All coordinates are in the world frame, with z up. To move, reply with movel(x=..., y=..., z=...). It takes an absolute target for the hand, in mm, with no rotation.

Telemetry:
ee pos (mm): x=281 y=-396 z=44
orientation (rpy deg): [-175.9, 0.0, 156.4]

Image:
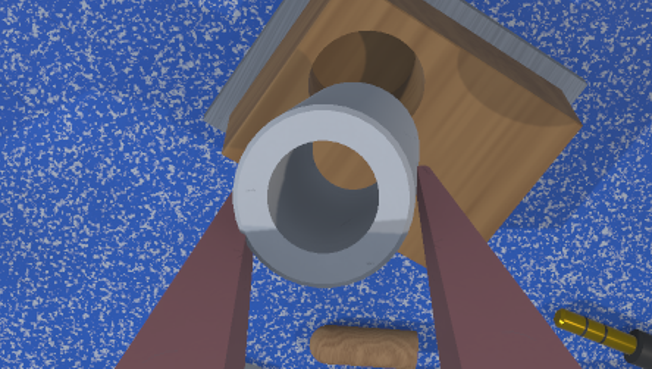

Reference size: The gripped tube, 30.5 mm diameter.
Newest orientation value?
[-175.9, 0.0, 156.4]
